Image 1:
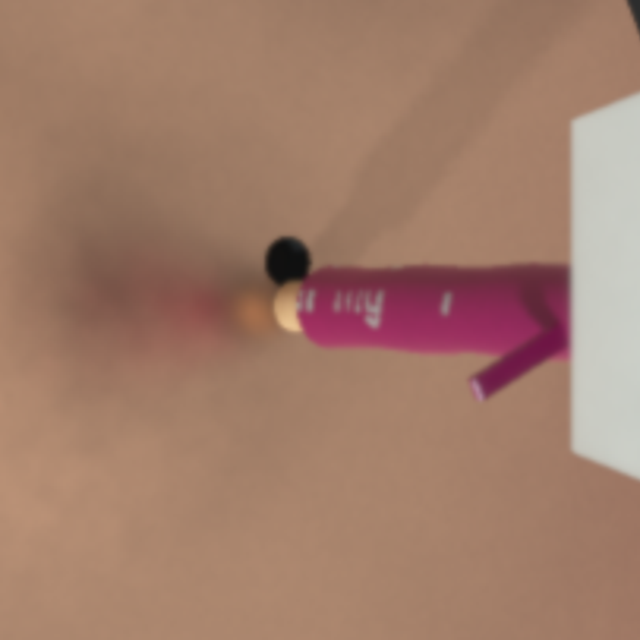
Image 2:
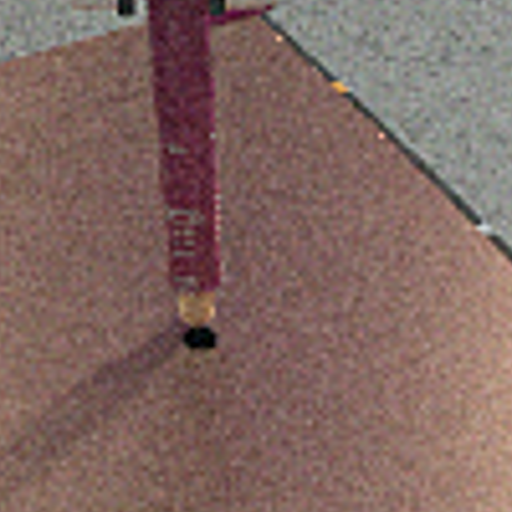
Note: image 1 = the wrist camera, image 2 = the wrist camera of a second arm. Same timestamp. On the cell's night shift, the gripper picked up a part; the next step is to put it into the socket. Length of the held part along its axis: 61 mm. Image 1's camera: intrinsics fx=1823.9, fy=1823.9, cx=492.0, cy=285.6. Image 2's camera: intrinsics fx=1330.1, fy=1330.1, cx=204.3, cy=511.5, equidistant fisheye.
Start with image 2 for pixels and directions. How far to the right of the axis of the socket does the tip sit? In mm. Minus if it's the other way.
-0.3
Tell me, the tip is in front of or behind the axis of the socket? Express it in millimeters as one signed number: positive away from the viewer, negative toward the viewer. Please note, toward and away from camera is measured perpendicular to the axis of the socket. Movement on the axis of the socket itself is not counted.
3.3
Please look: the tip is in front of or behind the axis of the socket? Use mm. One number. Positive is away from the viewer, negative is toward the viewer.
3.3
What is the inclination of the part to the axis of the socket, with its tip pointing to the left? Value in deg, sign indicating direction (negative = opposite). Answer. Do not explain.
-2
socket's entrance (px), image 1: [288, 262]
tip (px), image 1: [295, 306]
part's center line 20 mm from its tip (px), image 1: [442, 309]
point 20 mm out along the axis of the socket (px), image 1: [423, 258]
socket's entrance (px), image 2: [200, 339]
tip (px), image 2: [197, 313]
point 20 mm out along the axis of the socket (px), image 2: [199, 195]
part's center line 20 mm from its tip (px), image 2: [188, 169]
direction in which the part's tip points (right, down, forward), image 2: [0.04, 0.61, 0.79]
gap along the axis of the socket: 0.7 mm
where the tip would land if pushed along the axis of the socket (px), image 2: [197, 318]
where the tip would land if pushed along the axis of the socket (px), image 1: [291, 306]
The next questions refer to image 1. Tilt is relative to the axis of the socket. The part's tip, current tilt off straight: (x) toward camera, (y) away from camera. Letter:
x
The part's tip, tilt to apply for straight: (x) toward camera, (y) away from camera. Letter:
y
